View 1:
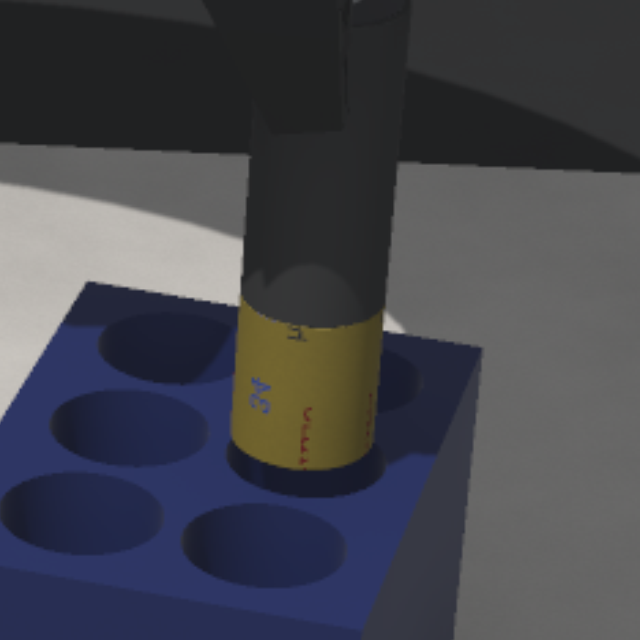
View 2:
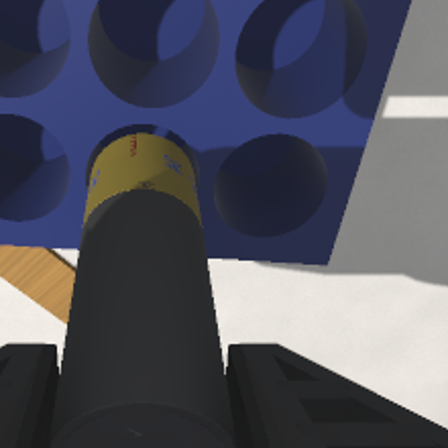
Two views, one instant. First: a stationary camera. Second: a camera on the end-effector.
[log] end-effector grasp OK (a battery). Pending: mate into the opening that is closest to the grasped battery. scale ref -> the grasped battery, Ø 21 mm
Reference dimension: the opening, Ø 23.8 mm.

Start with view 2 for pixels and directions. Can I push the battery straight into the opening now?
Yes. It's lined up and straight, so guide it straight in.
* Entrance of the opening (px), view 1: x=306, y=458
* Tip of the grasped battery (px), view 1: x=301, y=436
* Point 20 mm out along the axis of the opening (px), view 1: x=315, y=337
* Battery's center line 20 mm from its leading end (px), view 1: x=311, y=315
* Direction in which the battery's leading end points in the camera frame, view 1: [-0.08, 0.86, 0.50]
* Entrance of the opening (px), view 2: x=142, y=179
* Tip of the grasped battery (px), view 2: x=142, y=183
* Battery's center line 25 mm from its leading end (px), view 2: x=142, y=249
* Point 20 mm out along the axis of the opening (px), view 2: x=142, y=228
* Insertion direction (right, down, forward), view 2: [0.00, -0.61, 0.79]
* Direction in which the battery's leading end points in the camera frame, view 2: [0.00, -0.61, 0.79]
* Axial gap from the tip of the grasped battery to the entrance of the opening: 3.4 mm
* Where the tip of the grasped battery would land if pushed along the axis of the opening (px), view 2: x=142, y=175
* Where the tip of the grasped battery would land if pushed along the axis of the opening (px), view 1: x=300, y=457
